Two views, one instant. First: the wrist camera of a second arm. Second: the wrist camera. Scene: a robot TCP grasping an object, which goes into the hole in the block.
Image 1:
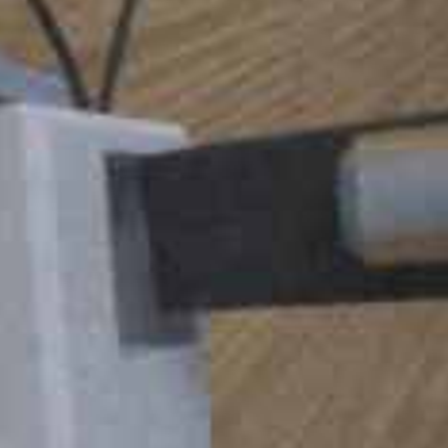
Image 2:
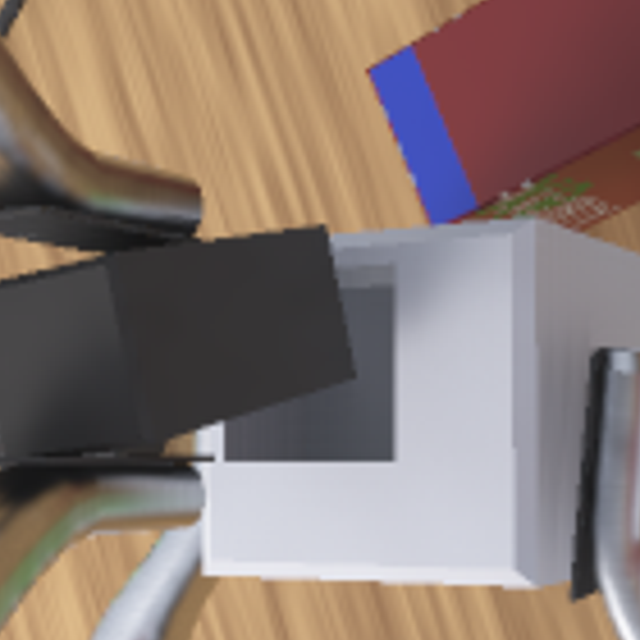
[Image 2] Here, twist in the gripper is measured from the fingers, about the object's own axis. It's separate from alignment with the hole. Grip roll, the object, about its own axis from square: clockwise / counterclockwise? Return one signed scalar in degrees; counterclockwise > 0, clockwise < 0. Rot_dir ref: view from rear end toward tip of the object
7
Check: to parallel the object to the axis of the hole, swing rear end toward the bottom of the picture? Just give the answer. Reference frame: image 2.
No
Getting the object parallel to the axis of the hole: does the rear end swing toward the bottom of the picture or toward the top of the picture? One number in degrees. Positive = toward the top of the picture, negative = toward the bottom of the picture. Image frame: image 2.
10
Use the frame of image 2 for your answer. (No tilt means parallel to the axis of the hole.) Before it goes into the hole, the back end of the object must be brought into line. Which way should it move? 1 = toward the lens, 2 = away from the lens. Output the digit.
2
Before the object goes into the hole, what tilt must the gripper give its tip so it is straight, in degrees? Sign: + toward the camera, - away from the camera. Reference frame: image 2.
+2°
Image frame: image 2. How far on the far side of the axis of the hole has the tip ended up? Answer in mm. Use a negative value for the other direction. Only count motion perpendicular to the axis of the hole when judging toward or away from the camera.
3.5
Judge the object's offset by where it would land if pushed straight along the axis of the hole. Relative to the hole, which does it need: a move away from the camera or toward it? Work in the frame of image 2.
toward
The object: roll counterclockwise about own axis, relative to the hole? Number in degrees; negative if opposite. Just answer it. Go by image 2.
7
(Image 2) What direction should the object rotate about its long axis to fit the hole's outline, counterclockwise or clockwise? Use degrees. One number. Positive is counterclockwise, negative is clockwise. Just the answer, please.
-7
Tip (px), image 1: [185, 224]
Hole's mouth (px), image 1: [153, 252]
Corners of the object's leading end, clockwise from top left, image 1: [138, 163], [212, 148], [228, 280], [157, 304]
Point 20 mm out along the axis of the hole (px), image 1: [345, 235]
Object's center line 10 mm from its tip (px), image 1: [269, 216]
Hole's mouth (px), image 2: [307, 366]
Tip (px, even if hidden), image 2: [277, 314]
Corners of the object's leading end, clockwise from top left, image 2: [205, 259], [324, 232], [351, 370], [232, 391]
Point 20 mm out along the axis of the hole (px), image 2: [209, 356]
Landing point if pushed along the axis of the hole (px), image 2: [284, 315]
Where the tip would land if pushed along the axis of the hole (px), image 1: [172, 225]
